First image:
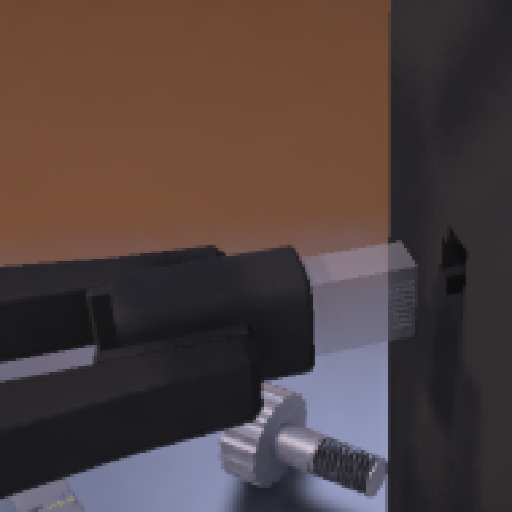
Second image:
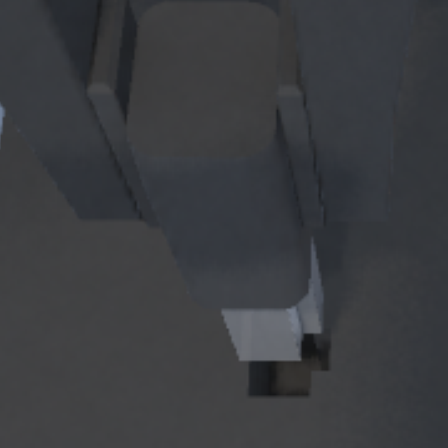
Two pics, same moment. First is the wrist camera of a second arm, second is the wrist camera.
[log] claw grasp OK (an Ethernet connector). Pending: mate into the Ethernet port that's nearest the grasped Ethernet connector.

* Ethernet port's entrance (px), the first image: (456, 274)
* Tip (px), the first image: (410, 288)
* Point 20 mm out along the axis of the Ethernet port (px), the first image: (317, 299)
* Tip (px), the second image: (273, 314)
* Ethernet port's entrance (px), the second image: (280, 349)
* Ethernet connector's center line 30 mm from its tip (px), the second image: (225, 148)
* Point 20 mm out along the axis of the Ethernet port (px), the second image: (255, 260)
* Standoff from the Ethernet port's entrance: 6.8 mm
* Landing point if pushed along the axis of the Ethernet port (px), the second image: (281, 342)
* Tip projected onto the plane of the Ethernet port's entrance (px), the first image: (455, 279)
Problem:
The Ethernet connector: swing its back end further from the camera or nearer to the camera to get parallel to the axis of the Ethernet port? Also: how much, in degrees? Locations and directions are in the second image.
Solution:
0°
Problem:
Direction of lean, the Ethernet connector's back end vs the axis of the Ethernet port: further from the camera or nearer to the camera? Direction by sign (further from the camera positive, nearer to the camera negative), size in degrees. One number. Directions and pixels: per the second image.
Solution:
0
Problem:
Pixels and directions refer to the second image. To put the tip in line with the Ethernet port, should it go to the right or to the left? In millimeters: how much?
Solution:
Left, 0.2 mm
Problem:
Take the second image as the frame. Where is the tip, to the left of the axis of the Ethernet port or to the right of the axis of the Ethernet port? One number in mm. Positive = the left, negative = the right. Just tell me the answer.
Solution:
-0.2
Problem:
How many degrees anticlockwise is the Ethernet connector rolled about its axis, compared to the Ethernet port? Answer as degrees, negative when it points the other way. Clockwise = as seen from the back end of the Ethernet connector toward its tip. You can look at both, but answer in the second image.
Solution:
0
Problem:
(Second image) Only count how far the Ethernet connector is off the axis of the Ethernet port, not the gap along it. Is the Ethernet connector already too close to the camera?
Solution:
No
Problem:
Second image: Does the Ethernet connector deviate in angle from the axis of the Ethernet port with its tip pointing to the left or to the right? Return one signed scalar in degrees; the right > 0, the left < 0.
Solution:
0
